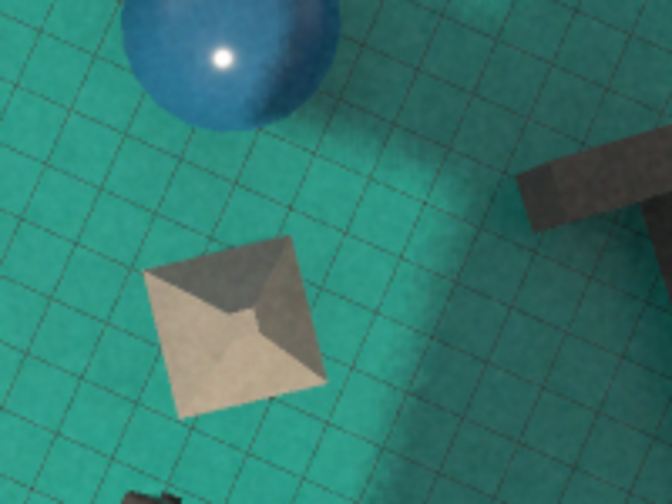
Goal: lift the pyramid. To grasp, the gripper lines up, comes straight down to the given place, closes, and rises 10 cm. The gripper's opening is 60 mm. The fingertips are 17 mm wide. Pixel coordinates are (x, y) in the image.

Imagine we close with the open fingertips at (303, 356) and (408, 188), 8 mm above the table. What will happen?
A finger hits the pyramid on the way in.
